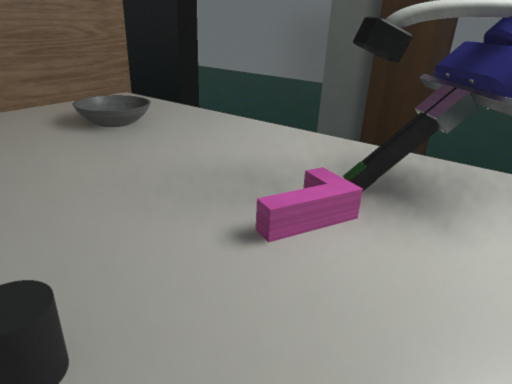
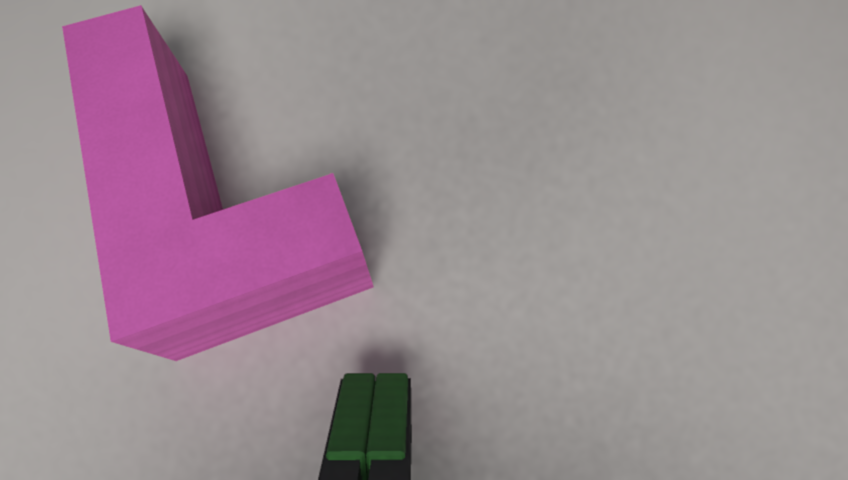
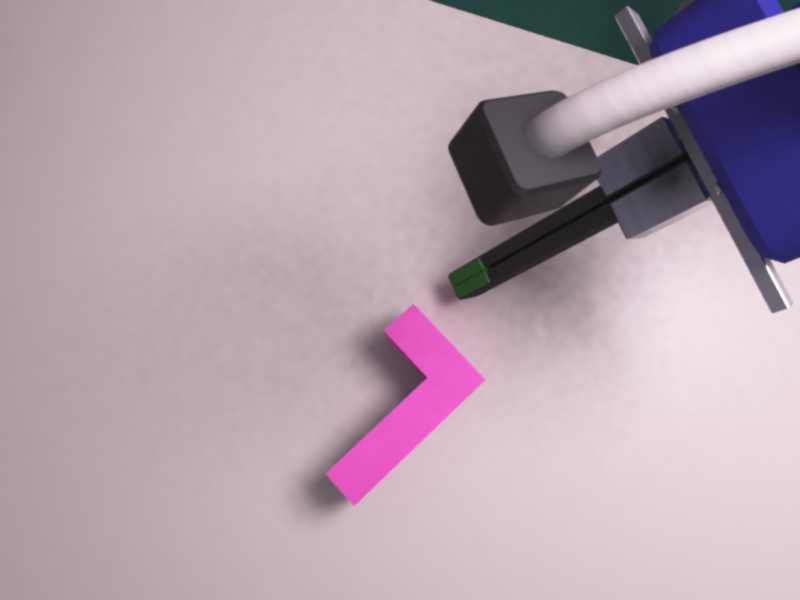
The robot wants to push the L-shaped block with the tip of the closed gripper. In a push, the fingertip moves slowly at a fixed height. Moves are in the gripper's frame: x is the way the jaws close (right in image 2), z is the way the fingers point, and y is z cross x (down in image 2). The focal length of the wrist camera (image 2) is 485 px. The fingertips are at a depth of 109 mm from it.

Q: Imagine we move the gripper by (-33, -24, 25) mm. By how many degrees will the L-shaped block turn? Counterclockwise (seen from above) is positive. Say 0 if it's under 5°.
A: 0
